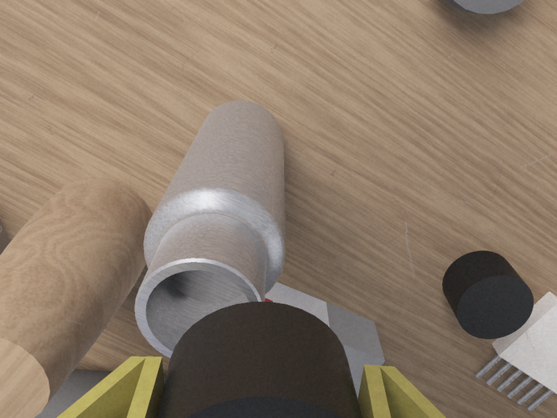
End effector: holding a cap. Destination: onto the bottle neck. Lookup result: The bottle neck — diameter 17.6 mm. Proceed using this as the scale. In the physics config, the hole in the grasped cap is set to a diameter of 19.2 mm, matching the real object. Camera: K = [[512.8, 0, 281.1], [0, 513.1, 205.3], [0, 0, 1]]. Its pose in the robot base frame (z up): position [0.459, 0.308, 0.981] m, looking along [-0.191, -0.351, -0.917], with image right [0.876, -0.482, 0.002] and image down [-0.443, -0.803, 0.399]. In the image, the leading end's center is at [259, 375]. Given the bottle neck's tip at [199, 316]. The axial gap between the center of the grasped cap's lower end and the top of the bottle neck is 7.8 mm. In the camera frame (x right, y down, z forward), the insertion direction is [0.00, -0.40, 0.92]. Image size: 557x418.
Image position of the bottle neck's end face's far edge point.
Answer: [193, 366]

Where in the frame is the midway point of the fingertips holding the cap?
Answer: [262, 387]

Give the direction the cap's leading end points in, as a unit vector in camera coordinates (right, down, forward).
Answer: [-0.05, -0.40, 0.92]

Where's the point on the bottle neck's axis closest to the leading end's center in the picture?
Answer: [189, 354]

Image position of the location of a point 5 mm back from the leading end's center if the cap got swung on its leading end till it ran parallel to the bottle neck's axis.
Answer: [257, 406]

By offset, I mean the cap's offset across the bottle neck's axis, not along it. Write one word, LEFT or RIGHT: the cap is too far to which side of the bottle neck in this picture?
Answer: RIGHT

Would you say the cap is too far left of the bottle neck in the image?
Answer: No

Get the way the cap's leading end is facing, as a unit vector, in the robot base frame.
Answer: [-0.05, 0.02, -1.00]

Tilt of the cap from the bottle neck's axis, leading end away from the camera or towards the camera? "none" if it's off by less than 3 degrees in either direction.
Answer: none

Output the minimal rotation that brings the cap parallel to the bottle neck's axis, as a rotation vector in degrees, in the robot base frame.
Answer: [-1, -3, 0]

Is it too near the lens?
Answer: No

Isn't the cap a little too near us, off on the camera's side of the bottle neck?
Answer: No

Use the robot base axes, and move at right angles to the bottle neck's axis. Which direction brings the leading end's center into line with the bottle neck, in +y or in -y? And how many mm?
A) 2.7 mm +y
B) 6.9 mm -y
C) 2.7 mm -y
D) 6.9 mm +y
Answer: D

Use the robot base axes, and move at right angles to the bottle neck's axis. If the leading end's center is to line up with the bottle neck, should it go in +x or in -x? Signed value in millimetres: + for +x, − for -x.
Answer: -5.8

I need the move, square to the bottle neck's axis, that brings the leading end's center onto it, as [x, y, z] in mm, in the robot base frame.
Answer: [-5.8, 6.9, 0.0]

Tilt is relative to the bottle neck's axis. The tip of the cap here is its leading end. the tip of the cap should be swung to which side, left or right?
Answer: right

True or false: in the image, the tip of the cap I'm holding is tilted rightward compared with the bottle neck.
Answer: False
